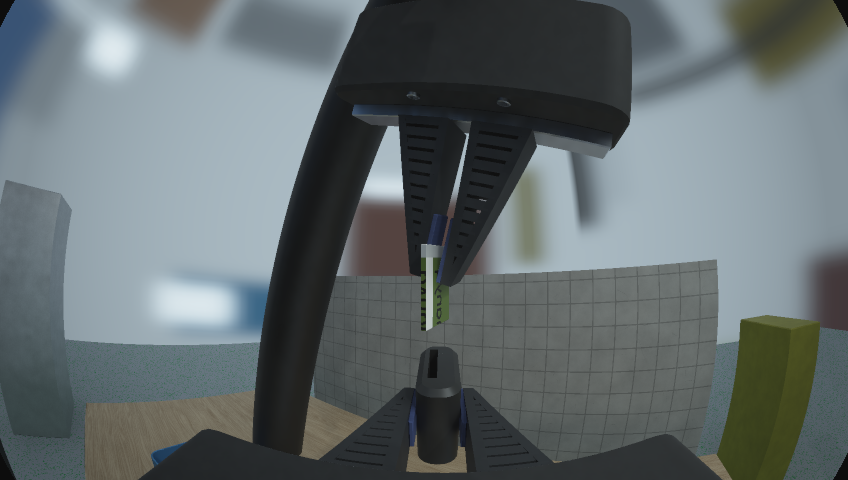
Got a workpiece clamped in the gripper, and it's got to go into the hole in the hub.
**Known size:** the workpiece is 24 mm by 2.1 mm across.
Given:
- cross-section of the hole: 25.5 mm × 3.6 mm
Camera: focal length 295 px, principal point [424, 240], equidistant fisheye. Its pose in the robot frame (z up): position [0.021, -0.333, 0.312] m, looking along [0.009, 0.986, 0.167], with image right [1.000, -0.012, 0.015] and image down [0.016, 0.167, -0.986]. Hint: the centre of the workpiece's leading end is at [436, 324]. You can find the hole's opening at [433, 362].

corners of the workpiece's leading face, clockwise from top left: [420, 330], [444, 319], [448, 319], [425, 331]
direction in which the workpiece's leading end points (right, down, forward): [0.00, 1.00, -0.07]
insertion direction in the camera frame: [0.01, 1.00, 0.06]
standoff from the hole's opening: 0.0155 m
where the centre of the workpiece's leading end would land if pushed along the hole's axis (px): [436, 358]
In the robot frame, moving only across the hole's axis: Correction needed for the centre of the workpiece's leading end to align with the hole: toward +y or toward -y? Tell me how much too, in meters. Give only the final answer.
-y, 0.0034 m
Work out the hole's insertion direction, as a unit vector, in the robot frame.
[0.03, 0.23, -0.97]
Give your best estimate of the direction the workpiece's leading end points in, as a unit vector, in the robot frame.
[0.01, 0.10, -0.99]
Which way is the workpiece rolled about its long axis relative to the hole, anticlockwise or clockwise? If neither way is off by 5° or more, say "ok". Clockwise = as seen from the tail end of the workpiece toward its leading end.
clockwise
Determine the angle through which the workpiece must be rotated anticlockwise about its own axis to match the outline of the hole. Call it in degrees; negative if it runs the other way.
22
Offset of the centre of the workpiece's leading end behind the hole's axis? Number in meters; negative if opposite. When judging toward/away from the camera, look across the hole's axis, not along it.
0.0036
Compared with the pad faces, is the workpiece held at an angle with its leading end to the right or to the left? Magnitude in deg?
right, 16°
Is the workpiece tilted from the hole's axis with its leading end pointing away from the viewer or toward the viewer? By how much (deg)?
toward, 7°
